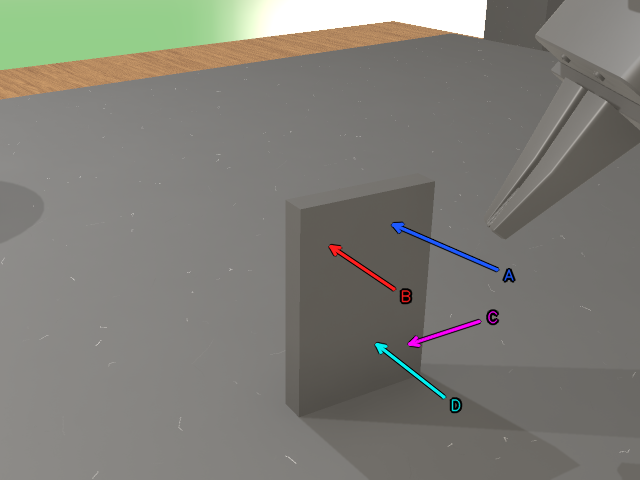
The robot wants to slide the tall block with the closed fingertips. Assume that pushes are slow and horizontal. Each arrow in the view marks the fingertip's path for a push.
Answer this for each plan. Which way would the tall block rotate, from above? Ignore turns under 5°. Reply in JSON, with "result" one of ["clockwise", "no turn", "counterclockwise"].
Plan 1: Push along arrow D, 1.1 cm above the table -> {"result": "counterclockwise"}
